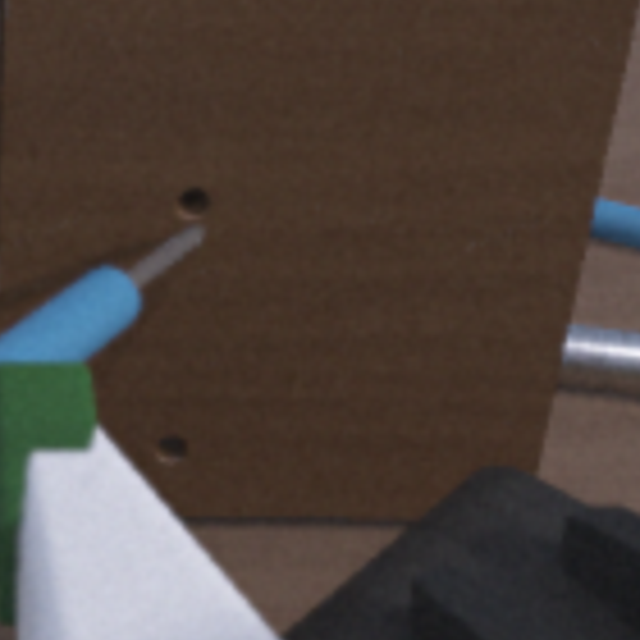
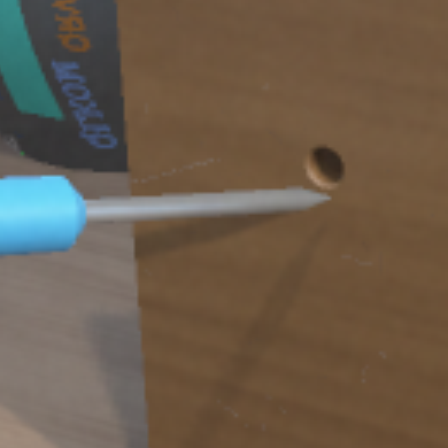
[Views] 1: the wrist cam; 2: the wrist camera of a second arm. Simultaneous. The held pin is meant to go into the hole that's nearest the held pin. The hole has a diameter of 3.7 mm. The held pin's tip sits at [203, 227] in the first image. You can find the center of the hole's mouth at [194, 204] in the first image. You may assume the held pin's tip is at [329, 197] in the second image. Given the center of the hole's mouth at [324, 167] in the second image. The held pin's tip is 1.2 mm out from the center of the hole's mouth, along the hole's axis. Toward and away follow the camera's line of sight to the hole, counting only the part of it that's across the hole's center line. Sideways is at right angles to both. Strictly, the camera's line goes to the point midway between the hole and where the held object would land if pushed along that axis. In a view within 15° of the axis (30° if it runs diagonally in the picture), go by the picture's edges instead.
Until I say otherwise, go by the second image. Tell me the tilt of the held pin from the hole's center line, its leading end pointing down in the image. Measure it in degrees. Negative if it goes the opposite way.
30

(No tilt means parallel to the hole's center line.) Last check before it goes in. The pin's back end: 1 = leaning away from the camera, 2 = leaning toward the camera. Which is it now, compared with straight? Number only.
1

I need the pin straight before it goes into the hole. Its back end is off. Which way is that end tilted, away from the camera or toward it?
Away from the camera.
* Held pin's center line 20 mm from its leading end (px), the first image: [139, 275]
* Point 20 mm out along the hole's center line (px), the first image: [220, 299]
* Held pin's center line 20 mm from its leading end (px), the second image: [146, 208]
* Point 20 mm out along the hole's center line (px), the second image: [218, 255]
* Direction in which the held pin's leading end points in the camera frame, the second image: [0.84, -0.10, 0.54]
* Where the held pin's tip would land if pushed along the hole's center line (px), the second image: [335, 192]
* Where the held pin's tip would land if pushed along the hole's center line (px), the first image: [201, 221]

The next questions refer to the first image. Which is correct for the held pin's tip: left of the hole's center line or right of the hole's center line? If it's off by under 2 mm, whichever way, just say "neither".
neither
